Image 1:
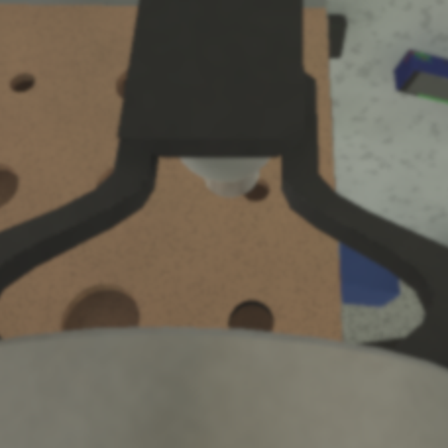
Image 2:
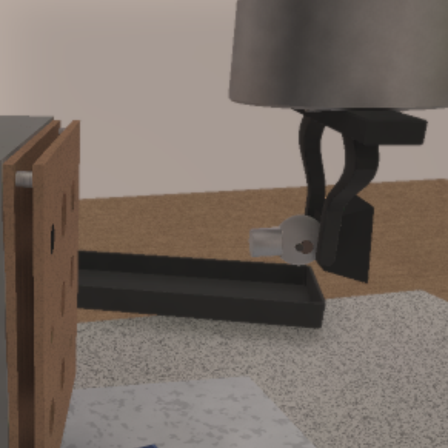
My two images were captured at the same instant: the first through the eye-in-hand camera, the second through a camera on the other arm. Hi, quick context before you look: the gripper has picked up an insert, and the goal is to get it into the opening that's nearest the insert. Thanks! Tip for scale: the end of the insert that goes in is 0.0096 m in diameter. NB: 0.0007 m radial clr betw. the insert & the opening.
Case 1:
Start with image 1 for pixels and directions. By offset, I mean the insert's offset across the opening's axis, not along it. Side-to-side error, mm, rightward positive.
-2 mm
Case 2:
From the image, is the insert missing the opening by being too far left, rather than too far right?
Yes
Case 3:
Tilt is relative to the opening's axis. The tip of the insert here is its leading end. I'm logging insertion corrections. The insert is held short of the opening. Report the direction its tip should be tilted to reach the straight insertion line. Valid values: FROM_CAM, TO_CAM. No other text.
TO_CAM
